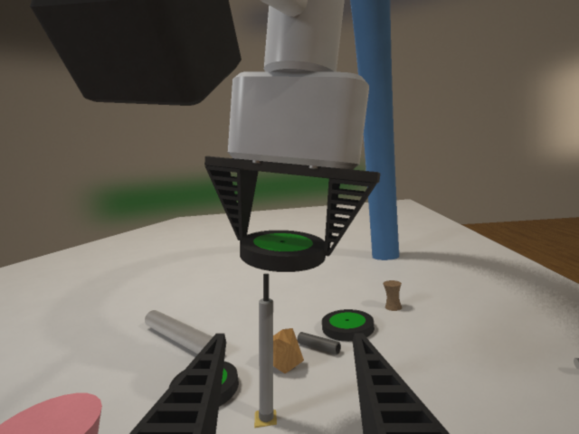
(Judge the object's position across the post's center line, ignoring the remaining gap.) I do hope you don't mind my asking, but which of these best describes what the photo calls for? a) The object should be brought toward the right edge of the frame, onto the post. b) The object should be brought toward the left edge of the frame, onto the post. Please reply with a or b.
b
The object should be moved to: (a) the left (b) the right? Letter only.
a
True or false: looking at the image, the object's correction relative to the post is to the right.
False
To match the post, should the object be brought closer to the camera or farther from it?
Farther
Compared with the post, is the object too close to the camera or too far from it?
Too close
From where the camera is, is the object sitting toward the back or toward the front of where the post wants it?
front
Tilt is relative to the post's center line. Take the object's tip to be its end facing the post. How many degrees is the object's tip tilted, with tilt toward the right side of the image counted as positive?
-2°
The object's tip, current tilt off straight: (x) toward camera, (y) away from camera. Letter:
y
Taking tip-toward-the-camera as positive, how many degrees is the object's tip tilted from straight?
-6 degrees
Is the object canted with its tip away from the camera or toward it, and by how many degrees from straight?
Tip away from the camera, 6°
